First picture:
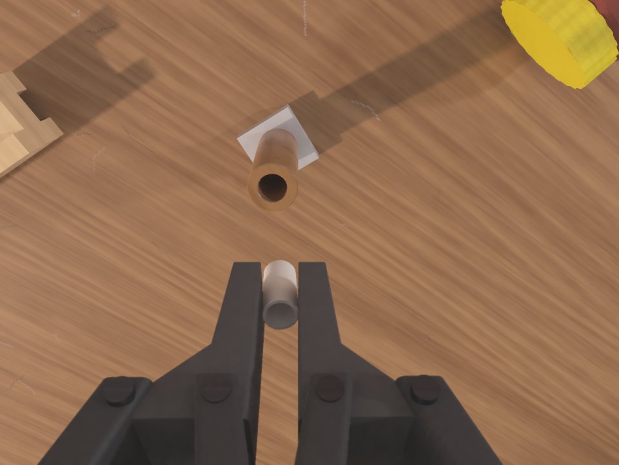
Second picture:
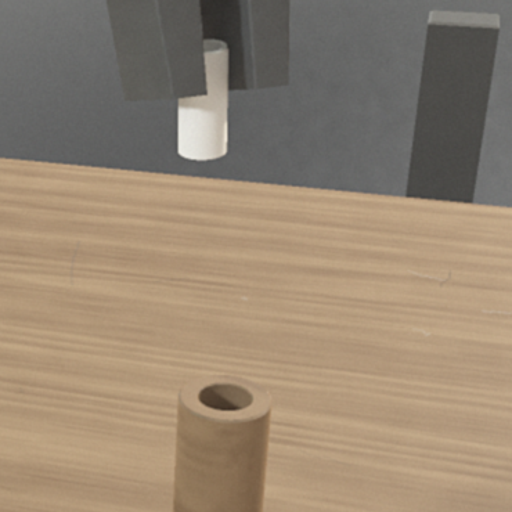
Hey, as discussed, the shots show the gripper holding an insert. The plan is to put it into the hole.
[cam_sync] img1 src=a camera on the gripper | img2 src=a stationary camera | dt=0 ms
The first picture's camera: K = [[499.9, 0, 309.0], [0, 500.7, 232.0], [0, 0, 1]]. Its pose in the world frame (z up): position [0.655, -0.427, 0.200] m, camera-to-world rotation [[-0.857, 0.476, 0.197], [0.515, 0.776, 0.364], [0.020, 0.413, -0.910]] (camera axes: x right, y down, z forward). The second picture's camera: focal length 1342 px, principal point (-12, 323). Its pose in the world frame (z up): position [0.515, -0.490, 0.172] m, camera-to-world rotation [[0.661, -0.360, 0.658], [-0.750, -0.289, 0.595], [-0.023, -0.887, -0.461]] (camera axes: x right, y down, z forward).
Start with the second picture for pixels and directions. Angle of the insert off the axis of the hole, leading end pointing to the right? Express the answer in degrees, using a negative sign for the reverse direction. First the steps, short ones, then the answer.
Leading end at (202, 150)
10 mm back along its center line: (202, 90)
If it were straight, that would be at (205, 90)
The difference has a component of 2.5 px to the left
At about 6.47 px/mm, that's 2.5 / 6.47 = 0.4 mm
Its rear end leans asin(0.4 / 10) = 2° that way, so its leading end points to the right
=> 2

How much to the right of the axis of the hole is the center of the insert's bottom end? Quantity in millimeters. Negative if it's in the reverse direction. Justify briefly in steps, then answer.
Leading end at (202, 150), hole at (225, 396)
Gap along the axis ≈ 42.6 mm
Pushed straight in, it lands at (190, 382)
Its miss has a component of 35.7 px to the left
Scale that way ≈ 5.87 px/mm
Offset = 35.7 / 5.87 = 6.1 mm
=> -6.1

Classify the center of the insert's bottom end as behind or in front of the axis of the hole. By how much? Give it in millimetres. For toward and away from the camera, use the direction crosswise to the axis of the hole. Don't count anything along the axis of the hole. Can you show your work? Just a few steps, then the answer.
The second picture: leading end at (202, 150), hole at (225, 396)
The first picture: leading end at (279, 274), hole at (272, 188)
Let g be the gap along the axis, d the offset away from the second picture's camera, and s the offset to the right in the second picture
s ≈ -6.1 mm
In the second picture it looks 38.9 mm out along the axis: 0.86 g + 0.5 d + 0.01 s = 38.9
In the first picture it looks 19.8 mm out along the axis: 0.34 g + 0.89 d - 0.29 s = 19.8
Solving: g = 43.1 mm, d = 3.8 mm
=> behind, 3.8 mm
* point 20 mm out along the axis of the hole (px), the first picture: (269, 212)
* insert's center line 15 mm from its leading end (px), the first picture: (280, 309)
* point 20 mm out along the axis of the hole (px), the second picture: (232, 291)
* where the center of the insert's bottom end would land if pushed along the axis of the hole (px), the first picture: (284, 207)

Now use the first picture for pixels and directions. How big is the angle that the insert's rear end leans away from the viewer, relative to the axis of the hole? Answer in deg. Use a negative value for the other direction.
0

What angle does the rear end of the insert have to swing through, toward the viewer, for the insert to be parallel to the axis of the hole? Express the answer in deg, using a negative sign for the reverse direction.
0
